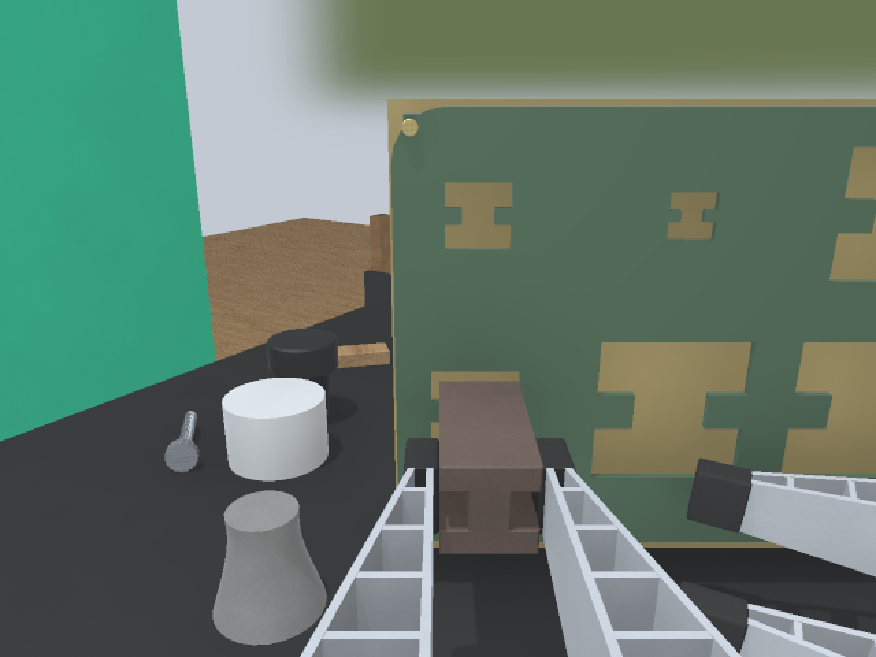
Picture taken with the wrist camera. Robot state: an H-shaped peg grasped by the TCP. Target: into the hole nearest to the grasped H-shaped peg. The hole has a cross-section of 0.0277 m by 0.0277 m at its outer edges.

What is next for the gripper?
It's lined up and straight, so slide it straight in.
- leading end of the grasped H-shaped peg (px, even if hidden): (478, 416)
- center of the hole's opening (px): (474, 412)
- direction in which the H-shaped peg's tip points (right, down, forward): [0.00, -0.31, 0.95]
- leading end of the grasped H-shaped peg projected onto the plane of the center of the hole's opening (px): (477, 412)
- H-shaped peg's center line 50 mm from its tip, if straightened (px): (489, 506)
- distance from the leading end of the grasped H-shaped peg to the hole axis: 0.9 mm
